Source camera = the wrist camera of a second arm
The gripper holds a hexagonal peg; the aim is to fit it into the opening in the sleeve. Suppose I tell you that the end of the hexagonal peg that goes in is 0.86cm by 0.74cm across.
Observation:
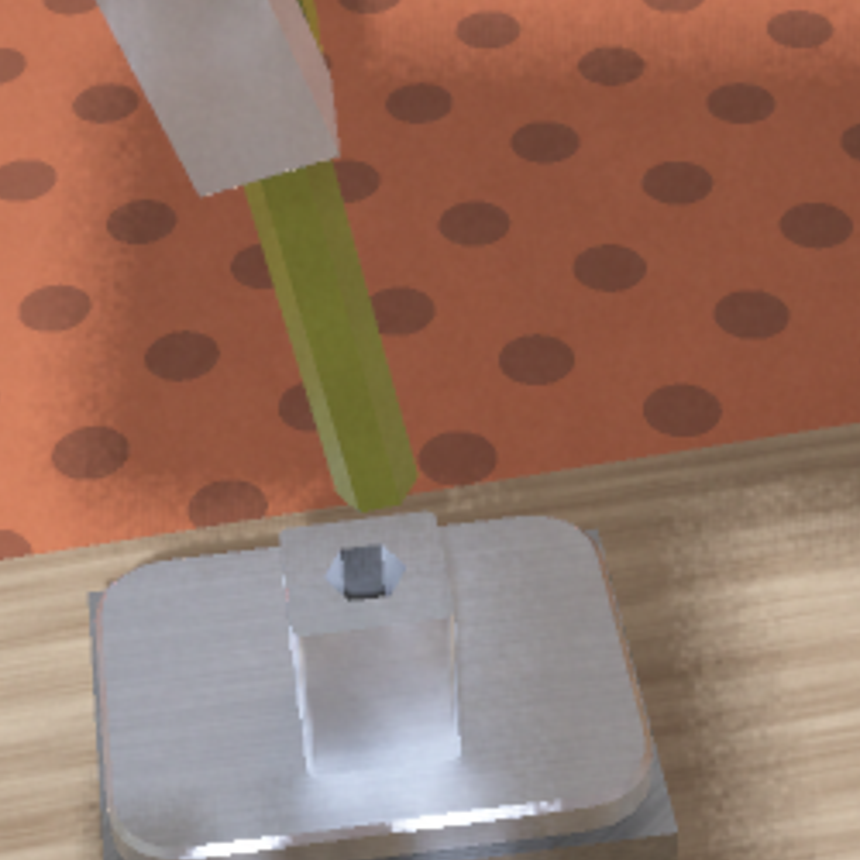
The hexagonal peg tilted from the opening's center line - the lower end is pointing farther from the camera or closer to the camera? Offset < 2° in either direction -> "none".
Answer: closer
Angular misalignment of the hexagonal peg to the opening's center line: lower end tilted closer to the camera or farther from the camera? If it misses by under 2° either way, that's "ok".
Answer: closer
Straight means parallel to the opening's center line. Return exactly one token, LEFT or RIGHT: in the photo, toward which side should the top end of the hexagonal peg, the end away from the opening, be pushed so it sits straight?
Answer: RIGHT
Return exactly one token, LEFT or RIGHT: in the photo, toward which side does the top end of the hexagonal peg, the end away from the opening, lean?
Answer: LEFT
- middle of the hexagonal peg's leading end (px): x=377, y=484
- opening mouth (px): x=365, y=572
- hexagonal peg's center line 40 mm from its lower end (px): x=287, y=172
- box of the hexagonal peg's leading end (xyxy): [339, 457, 416, 512]
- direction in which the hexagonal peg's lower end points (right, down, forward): [0.22, 0.75, 0.62]
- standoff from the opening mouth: 12.6 mm
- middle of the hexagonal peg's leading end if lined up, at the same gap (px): x=358, y=487
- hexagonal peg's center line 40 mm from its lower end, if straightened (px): x=355, y=175
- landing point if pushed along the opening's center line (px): x=383, y=569
